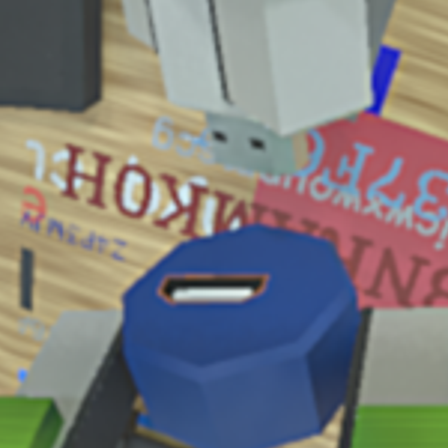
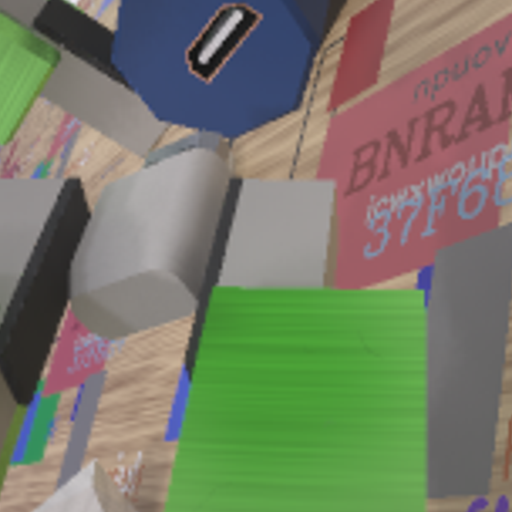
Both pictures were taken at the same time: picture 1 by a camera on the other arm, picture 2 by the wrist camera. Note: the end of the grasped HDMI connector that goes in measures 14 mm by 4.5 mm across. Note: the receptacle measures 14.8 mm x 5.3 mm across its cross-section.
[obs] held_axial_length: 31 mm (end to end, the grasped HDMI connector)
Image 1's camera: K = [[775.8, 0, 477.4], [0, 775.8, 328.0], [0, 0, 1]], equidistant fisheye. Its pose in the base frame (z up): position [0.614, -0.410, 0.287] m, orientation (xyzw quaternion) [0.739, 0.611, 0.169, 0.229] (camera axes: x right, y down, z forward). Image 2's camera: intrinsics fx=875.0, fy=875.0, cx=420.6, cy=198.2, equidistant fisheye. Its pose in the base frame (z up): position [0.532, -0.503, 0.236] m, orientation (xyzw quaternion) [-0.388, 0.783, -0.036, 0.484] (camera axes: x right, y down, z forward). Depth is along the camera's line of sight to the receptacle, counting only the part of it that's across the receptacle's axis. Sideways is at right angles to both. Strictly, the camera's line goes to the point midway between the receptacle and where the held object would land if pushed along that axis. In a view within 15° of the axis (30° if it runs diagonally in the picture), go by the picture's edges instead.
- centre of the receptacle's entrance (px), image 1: [210, 288]
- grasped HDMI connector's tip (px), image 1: [254, 162]
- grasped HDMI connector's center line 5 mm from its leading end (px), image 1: [248, 127]
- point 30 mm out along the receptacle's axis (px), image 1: [163, 85]
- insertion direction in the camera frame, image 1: [0.00, 0.76, 0.65]
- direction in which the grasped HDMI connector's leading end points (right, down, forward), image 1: [0.00, 0.76, 0.65]
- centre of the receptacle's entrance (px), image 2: [219, 40]
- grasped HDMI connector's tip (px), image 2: [183, 151]
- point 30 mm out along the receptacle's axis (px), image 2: [175, 156]
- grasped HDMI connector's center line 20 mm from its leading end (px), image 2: [151, 245]
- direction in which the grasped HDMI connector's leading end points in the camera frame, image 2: [0.00, -0.64, 0.77]
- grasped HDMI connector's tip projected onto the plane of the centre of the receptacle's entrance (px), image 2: [206, 87]
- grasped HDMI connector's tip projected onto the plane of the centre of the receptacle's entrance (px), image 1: [275, 273]
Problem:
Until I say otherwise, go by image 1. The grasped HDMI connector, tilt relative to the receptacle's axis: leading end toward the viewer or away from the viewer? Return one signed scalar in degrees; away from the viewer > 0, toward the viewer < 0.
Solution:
0
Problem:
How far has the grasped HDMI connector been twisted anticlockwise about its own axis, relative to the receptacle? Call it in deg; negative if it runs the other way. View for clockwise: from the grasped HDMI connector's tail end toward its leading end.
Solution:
-25
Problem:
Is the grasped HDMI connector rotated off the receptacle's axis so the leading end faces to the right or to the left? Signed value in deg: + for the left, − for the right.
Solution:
0
